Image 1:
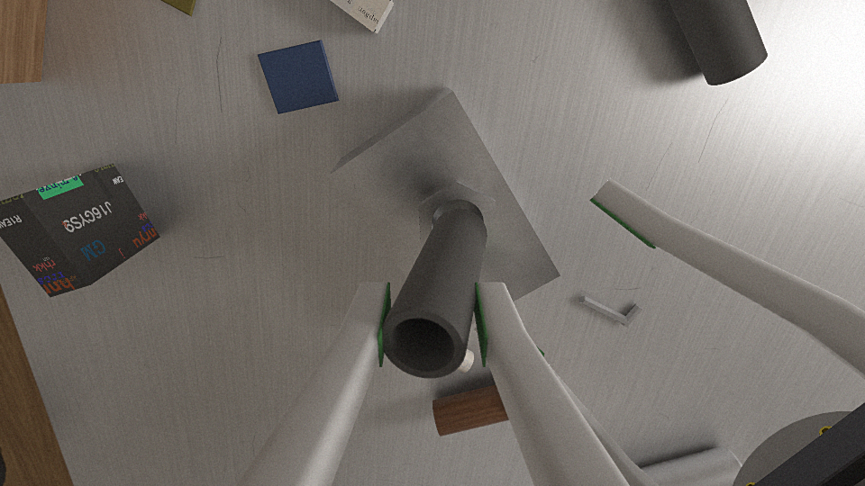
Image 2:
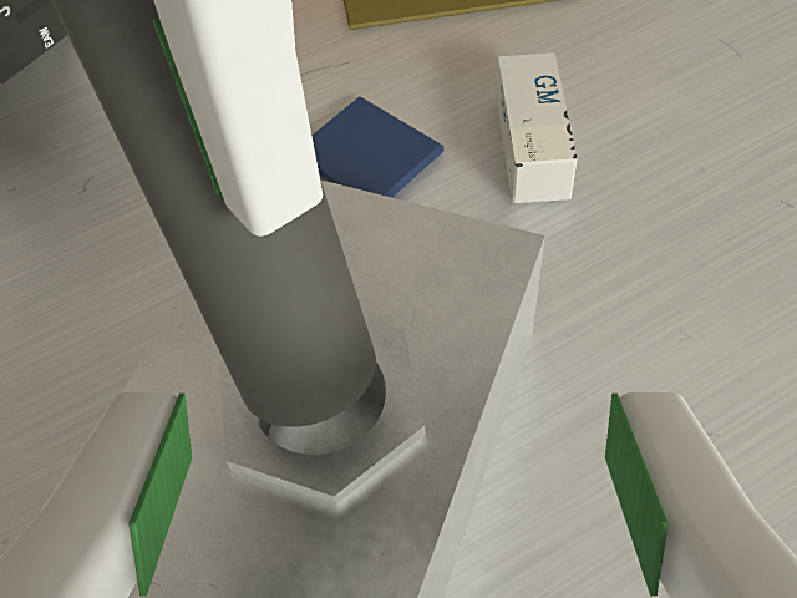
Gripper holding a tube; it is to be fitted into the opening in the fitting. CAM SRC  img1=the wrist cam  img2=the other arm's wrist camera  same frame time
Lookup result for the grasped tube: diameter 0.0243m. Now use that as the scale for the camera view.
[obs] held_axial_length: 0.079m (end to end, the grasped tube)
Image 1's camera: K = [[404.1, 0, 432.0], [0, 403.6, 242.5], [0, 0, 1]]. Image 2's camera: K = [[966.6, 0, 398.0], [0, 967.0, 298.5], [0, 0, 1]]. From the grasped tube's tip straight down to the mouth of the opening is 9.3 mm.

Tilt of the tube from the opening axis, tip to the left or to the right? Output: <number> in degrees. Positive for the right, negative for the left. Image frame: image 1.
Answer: 13.4
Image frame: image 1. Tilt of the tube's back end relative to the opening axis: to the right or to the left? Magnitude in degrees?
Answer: left, 13.4 degrees
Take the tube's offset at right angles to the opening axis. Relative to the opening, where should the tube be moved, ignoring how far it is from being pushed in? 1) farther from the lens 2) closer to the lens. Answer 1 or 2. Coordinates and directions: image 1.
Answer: 2
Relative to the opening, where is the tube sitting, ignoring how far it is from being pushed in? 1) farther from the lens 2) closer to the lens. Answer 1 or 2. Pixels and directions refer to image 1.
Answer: 1
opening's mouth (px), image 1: (457, 224)
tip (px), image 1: (459, 234)
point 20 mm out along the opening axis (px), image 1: (462, 241)
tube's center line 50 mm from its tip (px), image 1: (440, 291)
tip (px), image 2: (307, 371)
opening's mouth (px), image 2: (318, 393)
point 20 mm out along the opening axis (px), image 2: (305, 333)
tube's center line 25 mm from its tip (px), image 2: (266, 266)
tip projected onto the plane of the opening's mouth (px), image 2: (313, 397)
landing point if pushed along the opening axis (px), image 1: (457, 226)
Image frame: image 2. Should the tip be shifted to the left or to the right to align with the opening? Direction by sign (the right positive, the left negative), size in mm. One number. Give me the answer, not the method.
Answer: 1.0
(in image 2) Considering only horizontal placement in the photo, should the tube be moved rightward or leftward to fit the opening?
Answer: It should be moved rightward.
